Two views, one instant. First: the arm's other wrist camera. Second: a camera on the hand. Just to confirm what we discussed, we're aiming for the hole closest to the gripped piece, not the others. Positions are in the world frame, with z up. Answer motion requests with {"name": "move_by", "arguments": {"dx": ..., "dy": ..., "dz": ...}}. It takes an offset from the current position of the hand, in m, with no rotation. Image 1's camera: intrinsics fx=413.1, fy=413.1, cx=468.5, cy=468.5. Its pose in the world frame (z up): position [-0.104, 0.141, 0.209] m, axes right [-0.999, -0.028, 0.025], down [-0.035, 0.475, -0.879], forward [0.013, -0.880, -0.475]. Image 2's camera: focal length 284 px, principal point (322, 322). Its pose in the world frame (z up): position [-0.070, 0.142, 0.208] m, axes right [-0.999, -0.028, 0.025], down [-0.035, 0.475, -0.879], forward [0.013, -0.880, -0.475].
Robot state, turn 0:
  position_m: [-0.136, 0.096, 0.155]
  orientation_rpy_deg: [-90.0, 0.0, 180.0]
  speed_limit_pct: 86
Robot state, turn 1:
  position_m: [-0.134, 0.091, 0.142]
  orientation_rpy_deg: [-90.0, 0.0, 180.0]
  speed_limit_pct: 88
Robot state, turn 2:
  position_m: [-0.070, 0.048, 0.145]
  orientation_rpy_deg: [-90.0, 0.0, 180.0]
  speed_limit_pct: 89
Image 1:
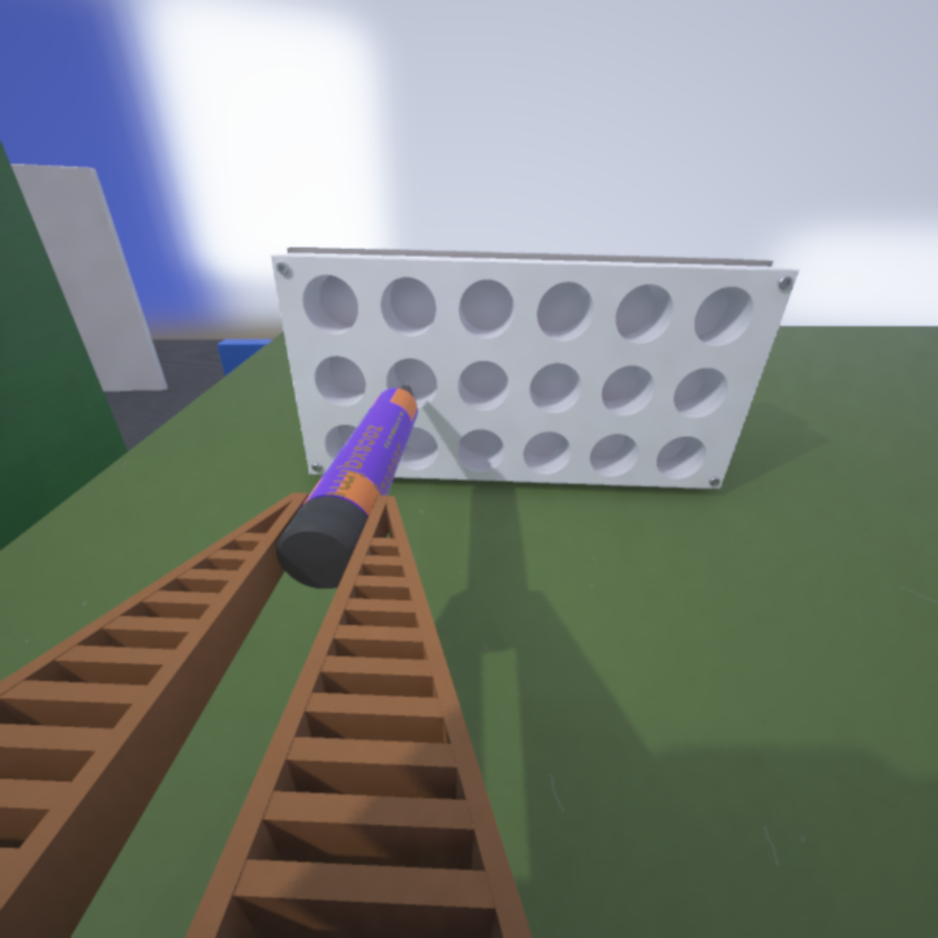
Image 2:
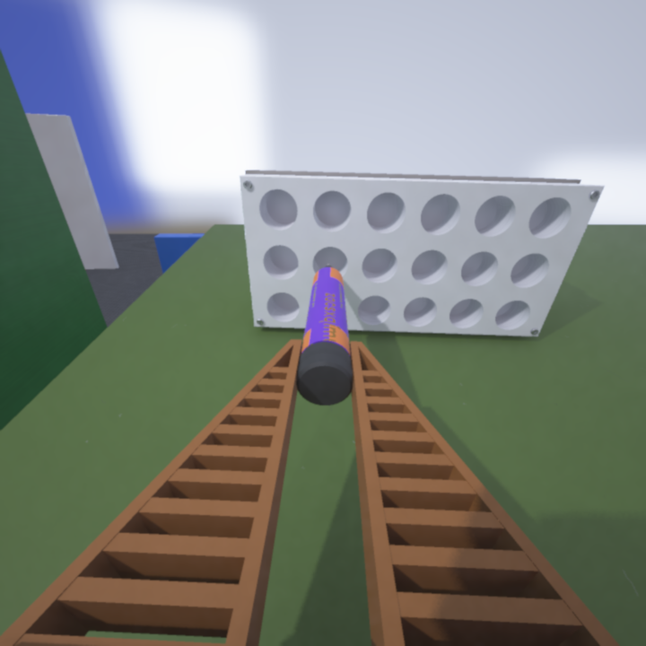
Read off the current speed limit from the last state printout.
89%
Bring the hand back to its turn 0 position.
{"name": "move_by", "arguments": {"dx": -0.066, "dy": 0.048, "dz": 0.010}}
